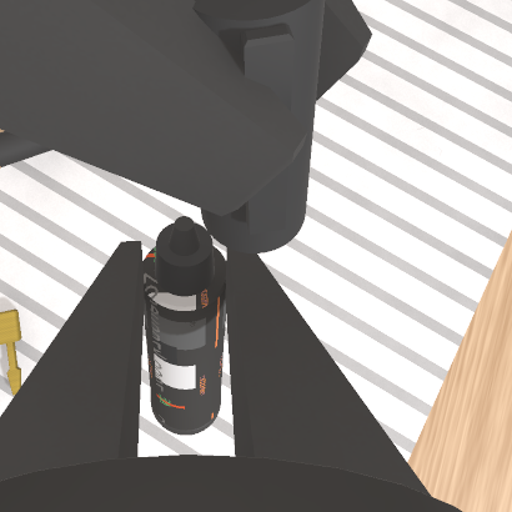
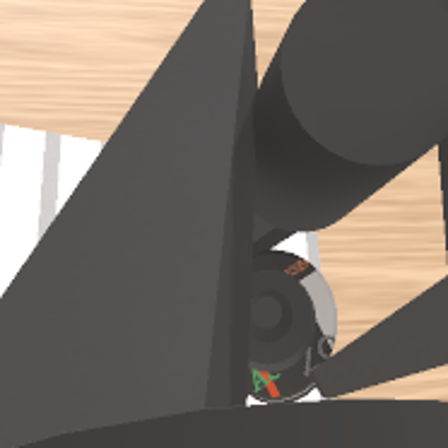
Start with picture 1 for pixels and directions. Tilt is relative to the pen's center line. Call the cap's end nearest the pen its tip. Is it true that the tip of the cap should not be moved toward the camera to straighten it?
No

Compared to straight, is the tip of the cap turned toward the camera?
No

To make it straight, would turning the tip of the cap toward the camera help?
Yes

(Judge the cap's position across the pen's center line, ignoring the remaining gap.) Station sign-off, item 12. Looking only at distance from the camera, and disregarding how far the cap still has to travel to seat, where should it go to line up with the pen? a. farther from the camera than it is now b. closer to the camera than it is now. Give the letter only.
a

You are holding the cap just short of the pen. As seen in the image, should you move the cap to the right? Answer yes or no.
No

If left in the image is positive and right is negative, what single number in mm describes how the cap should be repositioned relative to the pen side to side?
+12.7 mm

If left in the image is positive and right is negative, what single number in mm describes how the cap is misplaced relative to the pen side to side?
-12.7 mm

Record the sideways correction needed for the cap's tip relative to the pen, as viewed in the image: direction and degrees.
Left, 4°

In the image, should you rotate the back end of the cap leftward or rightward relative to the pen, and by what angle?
Rightward, 4°

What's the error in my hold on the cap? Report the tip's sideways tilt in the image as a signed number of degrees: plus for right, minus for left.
4°
